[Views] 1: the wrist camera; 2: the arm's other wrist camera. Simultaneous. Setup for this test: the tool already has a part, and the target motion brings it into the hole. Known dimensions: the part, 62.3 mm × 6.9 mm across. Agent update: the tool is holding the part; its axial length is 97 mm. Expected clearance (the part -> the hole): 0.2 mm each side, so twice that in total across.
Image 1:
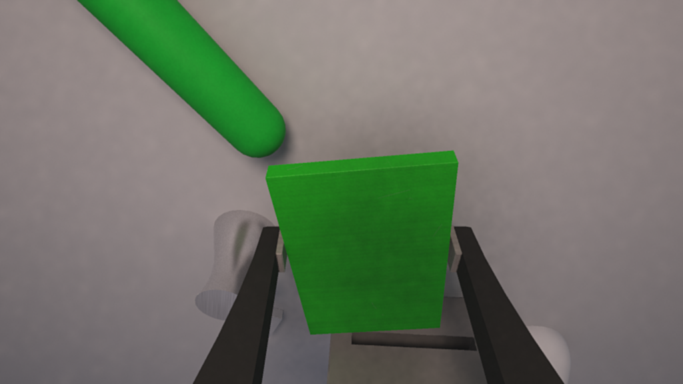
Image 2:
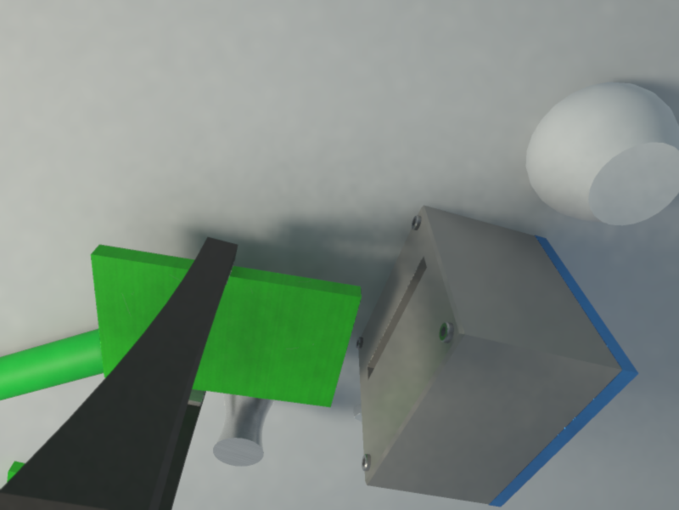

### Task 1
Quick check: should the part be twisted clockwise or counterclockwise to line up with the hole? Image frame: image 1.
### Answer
clockwise

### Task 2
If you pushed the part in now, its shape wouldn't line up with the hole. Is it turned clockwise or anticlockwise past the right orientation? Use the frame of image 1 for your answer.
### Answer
It's turned anticlockwise past it.

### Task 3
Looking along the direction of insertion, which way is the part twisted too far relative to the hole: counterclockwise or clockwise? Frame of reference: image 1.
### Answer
counterclockwise

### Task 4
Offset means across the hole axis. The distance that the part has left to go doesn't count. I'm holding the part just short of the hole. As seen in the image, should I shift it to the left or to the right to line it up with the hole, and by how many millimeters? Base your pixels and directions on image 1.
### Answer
To the right, 20.1 mm

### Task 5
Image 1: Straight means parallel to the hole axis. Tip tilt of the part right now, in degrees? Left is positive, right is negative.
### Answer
-6°
